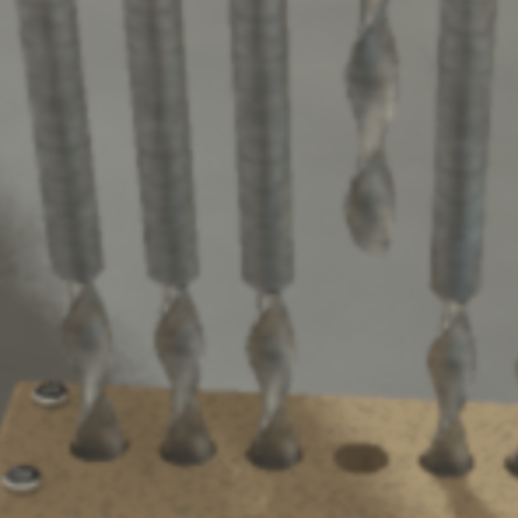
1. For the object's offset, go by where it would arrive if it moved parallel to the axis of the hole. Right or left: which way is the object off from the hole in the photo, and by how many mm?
Right, 1 mm

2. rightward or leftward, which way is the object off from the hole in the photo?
rightward

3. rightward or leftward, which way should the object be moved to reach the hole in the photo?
leftward

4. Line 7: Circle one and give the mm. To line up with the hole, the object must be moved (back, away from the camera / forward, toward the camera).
Forward, toward the camera, 2 mm

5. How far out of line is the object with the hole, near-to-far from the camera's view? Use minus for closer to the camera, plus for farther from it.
+2 mm

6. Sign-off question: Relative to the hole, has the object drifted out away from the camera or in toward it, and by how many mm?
Out away from the camera, 2 mm
